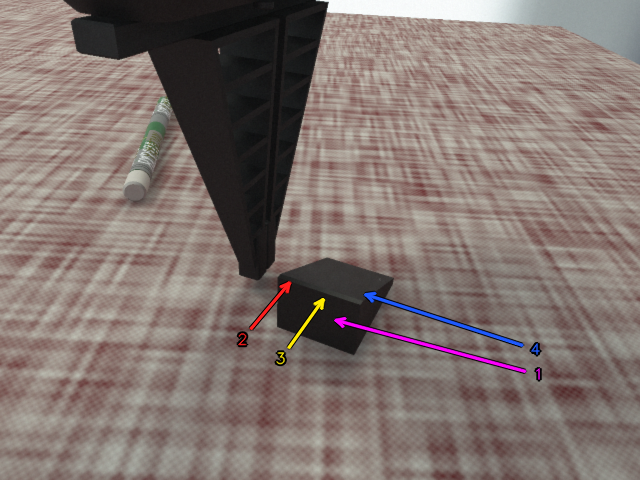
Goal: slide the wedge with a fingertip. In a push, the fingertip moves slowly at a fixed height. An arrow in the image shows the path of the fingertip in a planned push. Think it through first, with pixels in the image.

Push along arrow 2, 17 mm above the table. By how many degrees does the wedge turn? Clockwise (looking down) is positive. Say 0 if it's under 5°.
Center of mass: (334, 296)
Path: (251, 328) to (289, 283)
Looking along the push, its line passes 12 mm left of the center of mass.
Pushing on the left turns it clockwise.
Answer: 21
